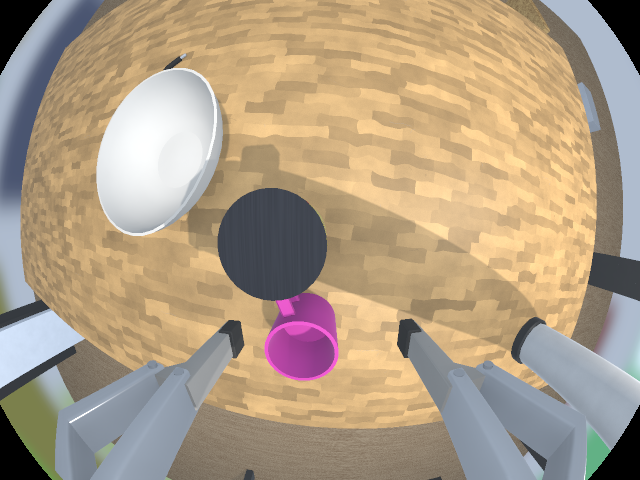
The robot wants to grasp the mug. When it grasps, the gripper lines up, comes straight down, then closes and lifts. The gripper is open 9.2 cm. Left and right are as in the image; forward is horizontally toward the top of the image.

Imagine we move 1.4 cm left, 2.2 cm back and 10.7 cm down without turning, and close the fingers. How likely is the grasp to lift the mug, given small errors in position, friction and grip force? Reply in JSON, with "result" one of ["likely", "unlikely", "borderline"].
{"result": "likely"}

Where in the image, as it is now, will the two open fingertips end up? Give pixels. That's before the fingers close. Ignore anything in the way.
[266, 303] and [352, 303]

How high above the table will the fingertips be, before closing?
2.8 cm

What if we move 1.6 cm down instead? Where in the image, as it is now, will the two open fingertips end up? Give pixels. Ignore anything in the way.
[250, 322] and [390, 321]

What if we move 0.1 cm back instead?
[243, 335] and [397, 334]

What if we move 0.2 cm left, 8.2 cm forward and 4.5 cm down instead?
[255, 199] and [381, 196]

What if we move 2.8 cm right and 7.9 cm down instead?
[301, 293] and [400, 290]

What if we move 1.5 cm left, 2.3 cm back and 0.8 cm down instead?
[231, 355] and [368, 359]

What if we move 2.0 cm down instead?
[253, 319] and [389, 318]

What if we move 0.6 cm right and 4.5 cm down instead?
[269, 306] and [387, 304]

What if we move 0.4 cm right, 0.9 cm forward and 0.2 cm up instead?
[246, 323] and [407, 321]
